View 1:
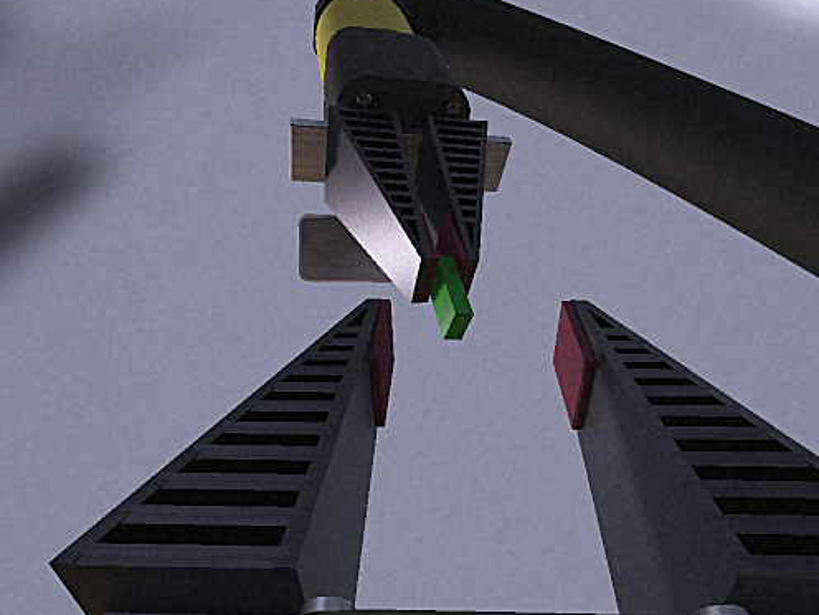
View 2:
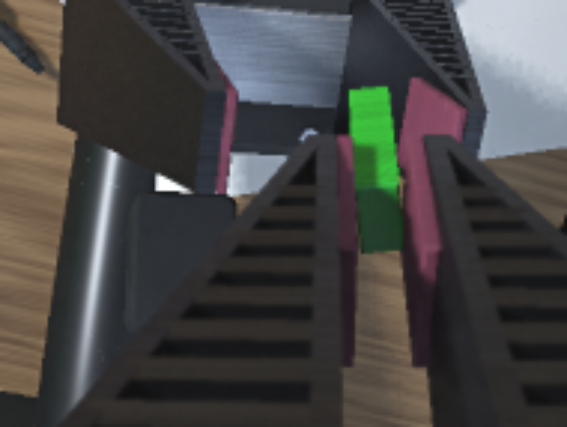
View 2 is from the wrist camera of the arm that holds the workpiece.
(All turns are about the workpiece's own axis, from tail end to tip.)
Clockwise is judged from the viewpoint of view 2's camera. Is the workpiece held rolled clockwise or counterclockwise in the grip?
Counterclockwise
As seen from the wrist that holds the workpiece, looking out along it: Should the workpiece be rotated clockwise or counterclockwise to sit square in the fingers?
Clockwise
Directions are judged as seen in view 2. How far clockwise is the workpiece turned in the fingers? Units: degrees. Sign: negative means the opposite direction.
-7
